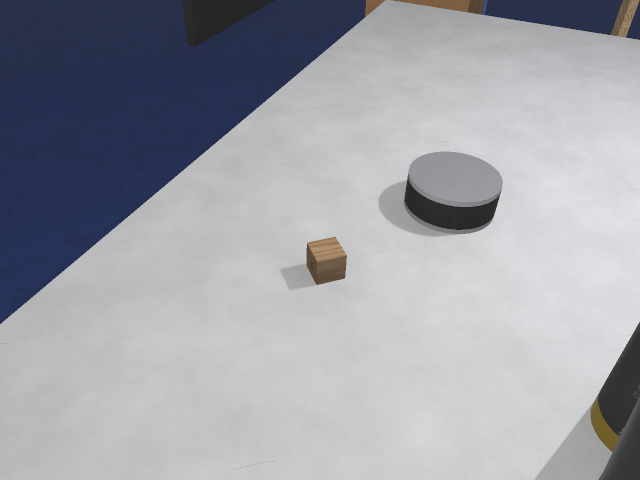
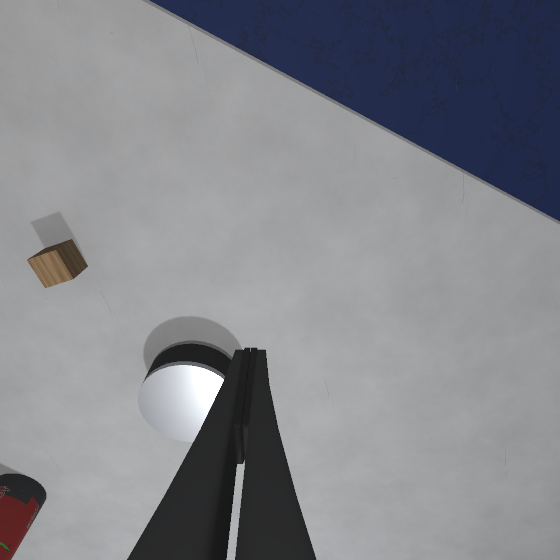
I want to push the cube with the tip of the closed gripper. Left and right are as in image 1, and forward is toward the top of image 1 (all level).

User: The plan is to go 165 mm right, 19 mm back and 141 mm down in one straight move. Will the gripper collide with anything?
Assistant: No
